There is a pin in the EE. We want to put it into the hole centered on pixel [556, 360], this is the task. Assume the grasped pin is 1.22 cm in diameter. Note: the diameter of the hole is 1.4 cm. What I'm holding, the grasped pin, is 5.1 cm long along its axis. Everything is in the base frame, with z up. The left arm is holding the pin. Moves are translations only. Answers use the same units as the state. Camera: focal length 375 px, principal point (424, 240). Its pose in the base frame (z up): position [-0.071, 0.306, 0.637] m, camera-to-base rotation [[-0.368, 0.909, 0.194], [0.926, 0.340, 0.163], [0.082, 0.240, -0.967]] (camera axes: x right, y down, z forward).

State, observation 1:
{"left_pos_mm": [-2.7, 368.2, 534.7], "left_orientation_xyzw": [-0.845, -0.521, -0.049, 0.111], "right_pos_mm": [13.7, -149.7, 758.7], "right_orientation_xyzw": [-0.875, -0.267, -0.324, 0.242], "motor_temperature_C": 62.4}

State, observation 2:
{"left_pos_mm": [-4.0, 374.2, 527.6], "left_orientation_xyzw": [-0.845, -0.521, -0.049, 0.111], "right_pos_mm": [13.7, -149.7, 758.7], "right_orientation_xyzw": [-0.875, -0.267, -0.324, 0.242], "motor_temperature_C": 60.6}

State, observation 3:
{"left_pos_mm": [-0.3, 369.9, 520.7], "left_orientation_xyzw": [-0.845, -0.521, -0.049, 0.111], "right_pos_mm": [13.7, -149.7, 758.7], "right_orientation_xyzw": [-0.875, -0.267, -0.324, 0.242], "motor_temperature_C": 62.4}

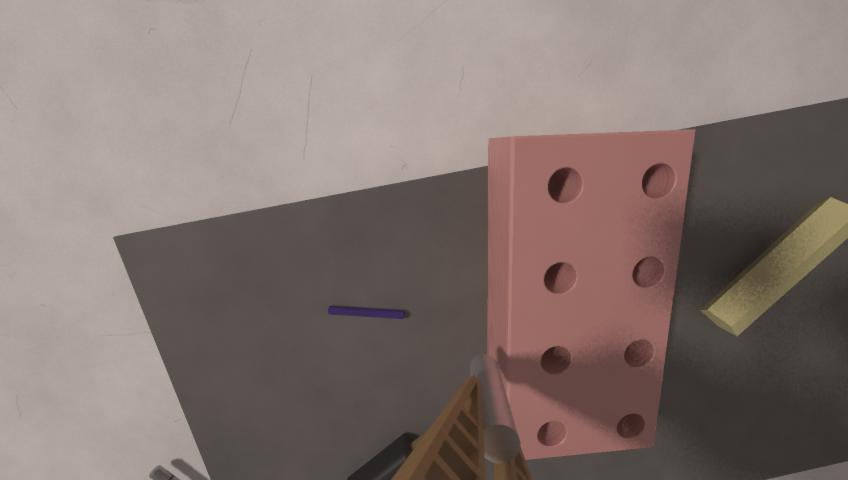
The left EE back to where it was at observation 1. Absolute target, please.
[-2.7, 368.2, 534.7]

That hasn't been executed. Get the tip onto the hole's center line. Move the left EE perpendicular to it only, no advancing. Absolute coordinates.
[-12.5, 400.9, 520.7]
